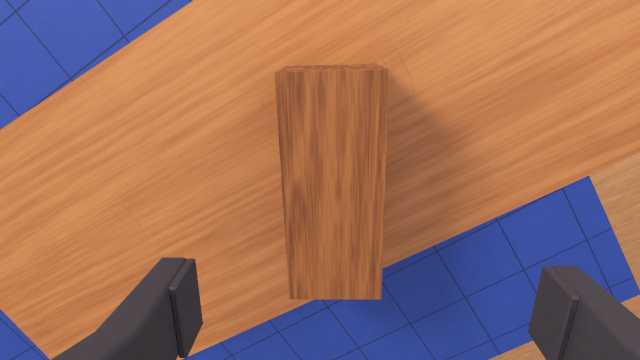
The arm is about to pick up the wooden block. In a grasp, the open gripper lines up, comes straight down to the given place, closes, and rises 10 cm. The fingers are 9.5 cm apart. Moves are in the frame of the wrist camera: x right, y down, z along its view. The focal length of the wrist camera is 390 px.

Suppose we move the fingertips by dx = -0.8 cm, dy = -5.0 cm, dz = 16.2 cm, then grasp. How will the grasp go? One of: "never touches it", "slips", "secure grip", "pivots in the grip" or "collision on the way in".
secure grip

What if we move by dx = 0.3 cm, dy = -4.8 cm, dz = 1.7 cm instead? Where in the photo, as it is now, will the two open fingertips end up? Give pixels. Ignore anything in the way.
(225, 132) and (516, 136)

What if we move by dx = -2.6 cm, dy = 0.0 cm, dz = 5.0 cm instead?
(173, 257) and (402, 261)

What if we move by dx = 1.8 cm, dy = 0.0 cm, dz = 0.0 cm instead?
(261, 291) and (597, 299)

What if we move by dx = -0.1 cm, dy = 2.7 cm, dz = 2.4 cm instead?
(217, 348) and (491, 356)
